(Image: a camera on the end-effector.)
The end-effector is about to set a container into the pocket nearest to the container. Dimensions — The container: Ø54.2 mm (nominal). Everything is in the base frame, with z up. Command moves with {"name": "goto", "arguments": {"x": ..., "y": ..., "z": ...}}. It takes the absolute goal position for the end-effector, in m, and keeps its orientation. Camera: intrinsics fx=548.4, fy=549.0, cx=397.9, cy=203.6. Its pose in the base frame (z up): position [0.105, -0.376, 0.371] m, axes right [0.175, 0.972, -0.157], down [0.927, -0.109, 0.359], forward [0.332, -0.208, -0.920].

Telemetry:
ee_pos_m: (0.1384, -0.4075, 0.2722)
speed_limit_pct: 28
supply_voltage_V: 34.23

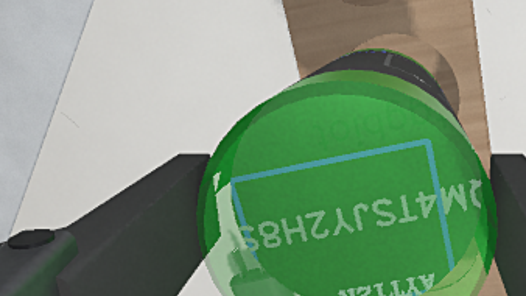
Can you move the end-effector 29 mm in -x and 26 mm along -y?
{"name": "goto", "arguments": {"x": 0.1094, "y": -0.4335, "z": 0.2722}}

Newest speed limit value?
28%
